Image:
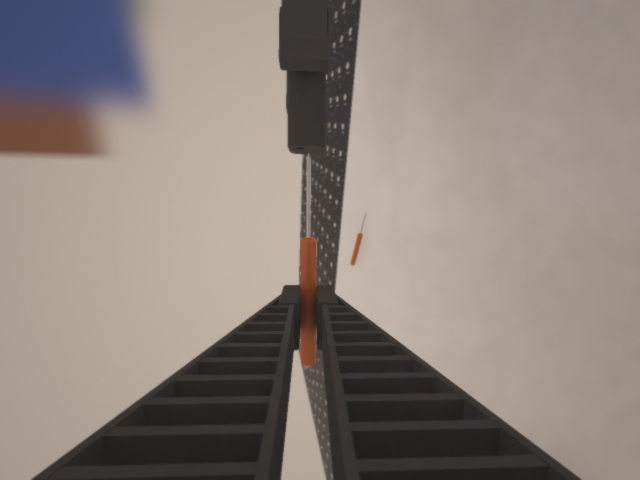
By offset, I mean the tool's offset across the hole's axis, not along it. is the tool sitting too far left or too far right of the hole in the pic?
too far right
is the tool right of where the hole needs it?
yes
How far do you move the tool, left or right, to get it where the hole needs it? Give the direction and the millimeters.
4.0 mm left
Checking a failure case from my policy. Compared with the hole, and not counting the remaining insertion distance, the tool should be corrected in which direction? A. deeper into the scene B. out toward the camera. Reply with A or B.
A
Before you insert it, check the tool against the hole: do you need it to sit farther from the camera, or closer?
Farther
